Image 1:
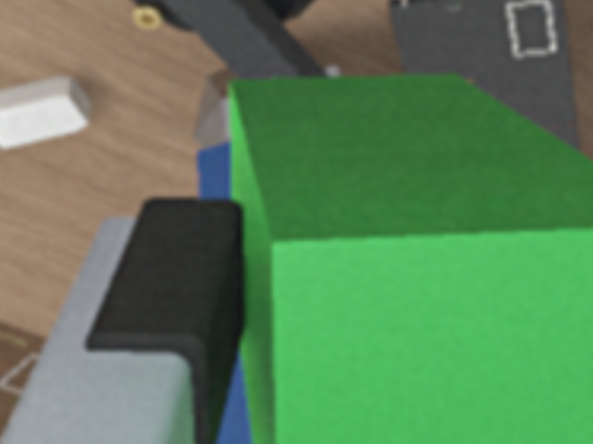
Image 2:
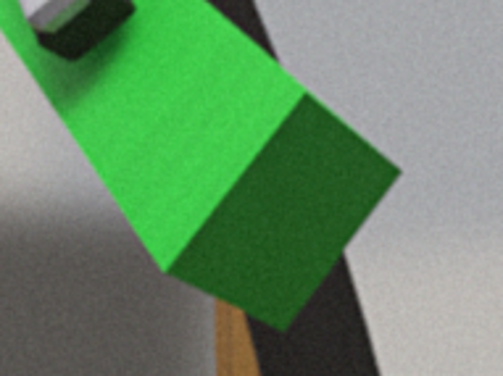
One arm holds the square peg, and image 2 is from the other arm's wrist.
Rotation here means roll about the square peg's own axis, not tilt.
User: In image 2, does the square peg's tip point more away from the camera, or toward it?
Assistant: Toward
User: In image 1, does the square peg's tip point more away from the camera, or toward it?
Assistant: Away
